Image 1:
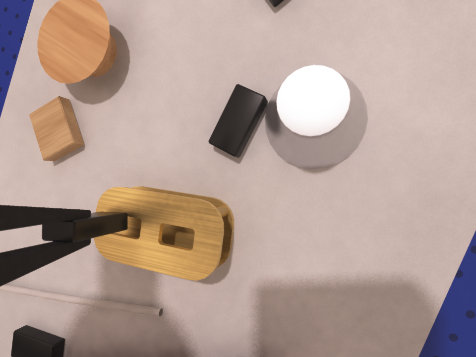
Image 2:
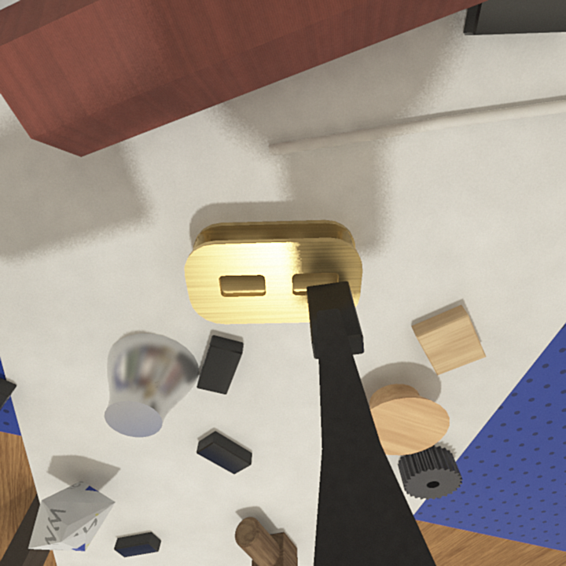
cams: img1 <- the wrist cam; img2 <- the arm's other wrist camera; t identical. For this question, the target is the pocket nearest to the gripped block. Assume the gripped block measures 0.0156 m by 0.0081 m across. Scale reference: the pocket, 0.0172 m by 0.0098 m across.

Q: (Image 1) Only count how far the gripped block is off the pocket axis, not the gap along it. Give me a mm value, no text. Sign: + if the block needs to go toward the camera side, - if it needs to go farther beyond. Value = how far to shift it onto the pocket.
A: 4
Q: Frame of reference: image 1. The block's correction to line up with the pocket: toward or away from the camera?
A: Toward
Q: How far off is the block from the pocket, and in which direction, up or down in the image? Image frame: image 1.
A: 4 mm up
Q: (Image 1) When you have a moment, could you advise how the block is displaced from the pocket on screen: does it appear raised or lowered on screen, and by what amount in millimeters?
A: Raised, 4 mm
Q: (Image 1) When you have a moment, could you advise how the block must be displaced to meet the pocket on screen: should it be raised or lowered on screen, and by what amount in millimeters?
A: Lowered, 4 mm
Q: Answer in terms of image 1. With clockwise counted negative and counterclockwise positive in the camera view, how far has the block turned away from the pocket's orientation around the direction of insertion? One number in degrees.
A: +8°
